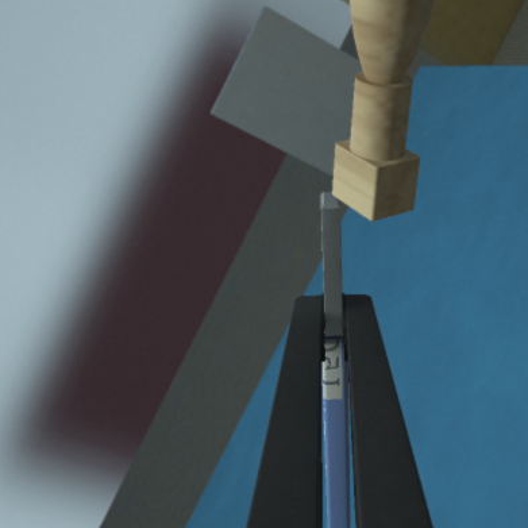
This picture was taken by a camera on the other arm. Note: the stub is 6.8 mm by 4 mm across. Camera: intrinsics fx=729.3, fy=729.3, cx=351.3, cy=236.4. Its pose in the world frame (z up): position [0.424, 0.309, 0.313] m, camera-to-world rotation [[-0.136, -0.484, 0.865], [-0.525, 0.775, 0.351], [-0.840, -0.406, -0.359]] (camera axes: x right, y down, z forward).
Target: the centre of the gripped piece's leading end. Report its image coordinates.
[372, 202]
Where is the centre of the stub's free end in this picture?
[330, 197]
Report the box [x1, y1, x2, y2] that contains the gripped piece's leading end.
[330, 184, 415, 222]
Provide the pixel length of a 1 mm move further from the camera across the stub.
2.2
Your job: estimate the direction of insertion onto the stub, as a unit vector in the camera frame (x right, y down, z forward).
[0.01, 0.87, 0.49]
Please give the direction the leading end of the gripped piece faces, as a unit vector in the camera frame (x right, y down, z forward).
[-0.07, 0.88, 0.48]
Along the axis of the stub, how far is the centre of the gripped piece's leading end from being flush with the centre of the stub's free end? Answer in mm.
3 mm
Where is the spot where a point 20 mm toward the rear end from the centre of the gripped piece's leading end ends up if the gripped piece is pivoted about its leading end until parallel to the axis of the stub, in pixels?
[373, 102]
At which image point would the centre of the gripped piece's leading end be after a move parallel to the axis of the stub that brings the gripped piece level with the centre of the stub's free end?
[372, 217]
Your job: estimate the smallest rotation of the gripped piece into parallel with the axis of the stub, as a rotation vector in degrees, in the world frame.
[-5, 0, 0]
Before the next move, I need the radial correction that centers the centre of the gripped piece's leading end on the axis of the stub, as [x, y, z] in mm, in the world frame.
[10.1, 3.8, 5.9]
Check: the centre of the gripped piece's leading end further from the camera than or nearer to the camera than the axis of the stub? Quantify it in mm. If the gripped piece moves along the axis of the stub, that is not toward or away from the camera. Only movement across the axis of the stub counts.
9 mm nearer
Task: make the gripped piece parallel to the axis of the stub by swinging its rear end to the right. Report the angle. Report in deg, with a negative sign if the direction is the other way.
-5
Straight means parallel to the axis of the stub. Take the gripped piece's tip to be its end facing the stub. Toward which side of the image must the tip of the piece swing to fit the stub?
Right
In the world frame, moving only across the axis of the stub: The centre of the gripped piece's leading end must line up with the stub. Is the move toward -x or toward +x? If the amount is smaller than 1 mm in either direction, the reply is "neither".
+x
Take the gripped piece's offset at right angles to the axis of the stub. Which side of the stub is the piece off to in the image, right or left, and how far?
Right, 8 mm
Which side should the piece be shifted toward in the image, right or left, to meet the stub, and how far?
Left, 8 mm
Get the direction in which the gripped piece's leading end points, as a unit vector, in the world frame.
[0.00, 0.88, -0.47]
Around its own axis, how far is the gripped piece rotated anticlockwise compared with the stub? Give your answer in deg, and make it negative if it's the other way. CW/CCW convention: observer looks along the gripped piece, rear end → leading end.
+34
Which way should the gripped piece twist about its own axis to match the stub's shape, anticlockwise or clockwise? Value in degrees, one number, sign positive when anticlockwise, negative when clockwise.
-34
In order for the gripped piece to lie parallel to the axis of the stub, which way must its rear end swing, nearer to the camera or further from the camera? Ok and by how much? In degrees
1° nearer
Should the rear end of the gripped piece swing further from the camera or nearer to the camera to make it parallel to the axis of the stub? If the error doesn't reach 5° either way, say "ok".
ok
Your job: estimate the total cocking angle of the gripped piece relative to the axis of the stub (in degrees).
5
